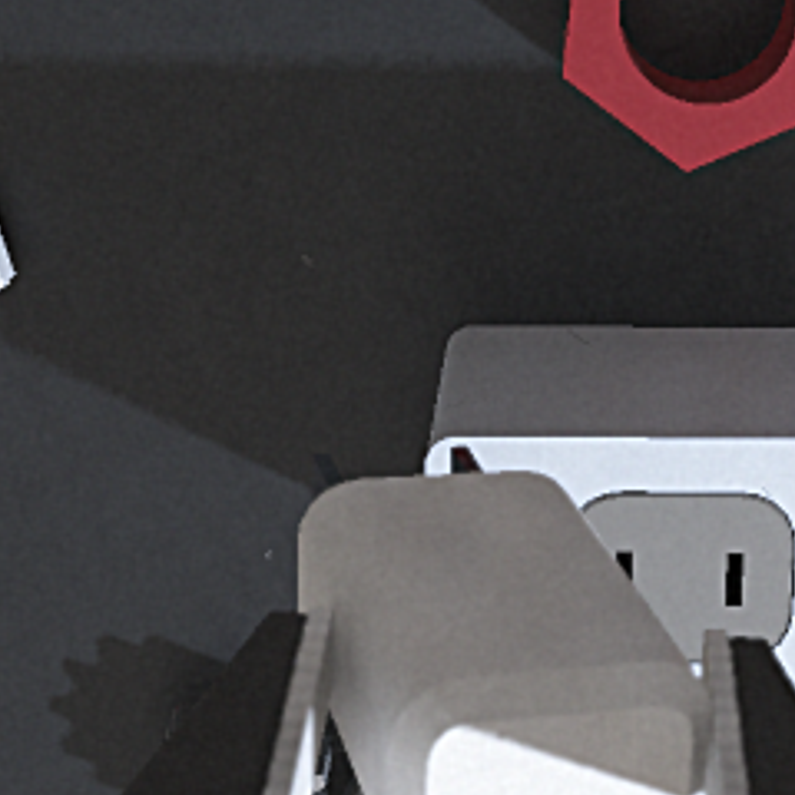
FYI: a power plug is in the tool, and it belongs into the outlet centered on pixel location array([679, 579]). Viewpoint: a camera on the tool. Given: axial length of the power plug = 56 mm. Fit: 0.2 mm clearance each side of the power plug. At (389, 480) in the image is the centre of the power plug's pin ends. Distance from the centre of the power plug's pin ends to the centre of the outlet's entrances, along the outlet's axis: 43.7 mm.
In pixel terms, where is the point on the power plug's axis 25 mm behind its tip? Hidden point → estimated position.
(454, 599)
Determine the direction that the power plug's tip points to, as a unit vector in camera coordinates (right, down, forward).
[-0.30, -0.45, 0.84]
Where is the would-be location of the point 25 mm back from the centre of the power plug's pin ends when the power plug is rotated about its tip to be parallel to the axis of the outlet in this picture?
(366, 583)
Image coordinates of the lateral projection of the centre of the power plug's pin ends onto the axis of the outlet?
(700, 748)
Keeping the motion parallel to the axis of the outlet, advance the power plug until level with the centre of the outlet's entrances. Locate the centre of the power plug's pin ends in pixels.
(419, 347)
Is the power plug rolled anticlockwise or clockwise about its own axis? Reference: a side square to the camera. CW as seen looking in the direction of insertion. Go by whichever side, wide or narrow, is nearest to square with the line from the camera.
Clockwise
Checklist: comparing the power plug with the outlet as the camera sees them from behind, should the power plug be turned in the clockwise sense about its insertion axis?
No
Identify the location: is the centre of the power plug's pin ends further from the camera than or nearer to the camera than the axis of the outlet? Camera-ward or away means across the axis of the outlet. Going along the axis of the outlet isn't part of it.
Nearer
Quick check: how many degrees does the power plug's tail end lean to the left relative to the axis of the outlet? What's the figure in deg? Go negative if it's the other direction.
-16
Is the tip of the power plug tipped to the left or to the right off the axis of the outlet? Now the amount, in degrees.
16 degrees left
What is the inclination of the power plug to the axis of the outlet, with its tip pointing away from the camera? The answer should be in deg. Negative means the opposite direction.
-4
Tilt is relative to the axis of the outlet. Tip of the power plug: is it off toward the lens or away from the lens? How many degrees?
Toward the lens, 4°
